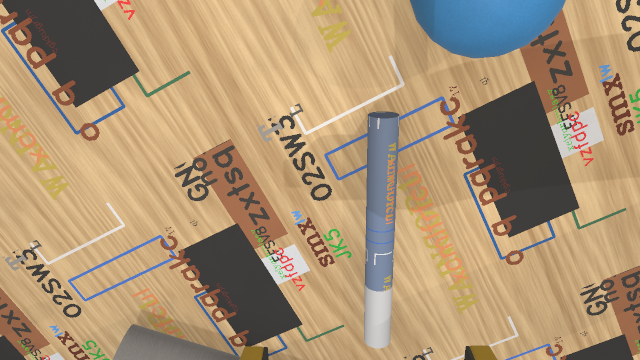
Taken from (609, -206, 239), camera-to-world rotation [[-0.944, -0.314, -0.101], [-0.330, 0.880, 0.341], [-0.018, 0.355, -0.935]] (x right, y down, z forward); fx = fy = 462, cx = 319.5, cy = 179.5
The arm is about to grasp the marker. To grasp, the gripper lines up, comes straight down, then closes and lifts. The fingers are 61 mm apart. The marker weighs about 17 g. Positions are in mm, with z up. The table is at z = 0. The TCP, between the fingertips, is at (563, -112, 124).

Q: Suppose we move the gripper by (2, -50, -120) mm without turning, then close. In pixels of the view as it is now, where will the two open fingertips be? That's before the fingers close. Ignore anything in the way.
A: (322, 119) and (440, 117)

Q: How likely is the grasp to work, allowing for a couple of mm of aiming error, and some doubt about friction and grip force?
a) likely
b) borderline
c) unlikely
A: a

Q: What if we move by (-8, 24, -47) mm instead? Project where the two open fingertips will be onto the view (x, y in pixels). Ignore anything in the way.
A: (284, 325) and (426, 325)

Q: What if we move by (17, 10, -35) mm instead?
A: (230, 300) and (388, 299)
